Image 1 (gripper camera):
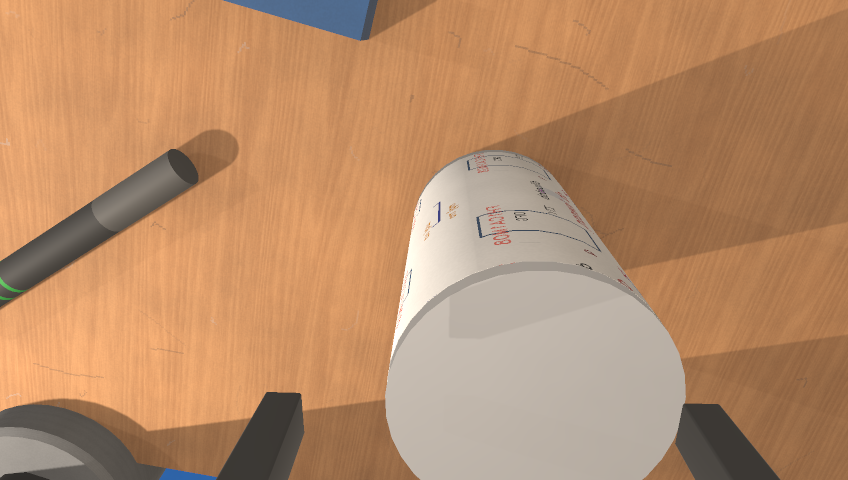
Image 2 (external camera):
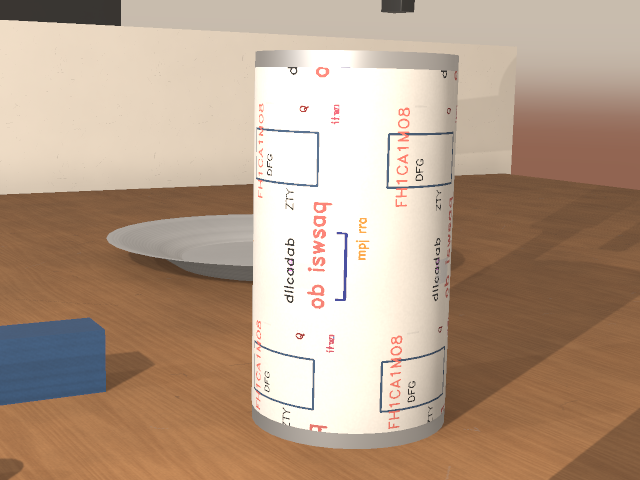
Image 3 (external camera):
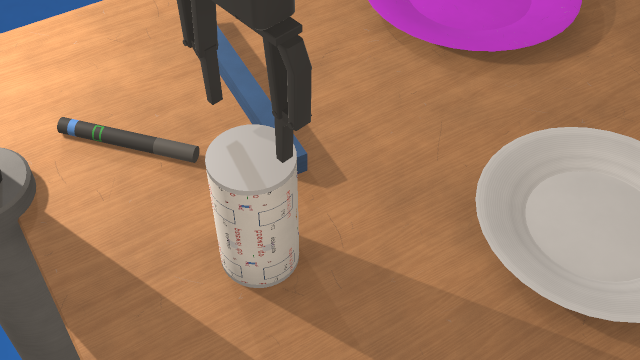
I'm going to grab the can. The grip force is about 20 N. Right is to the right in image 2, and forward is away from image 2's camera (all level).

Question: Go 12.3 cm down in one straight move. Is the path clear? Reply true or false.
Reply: false
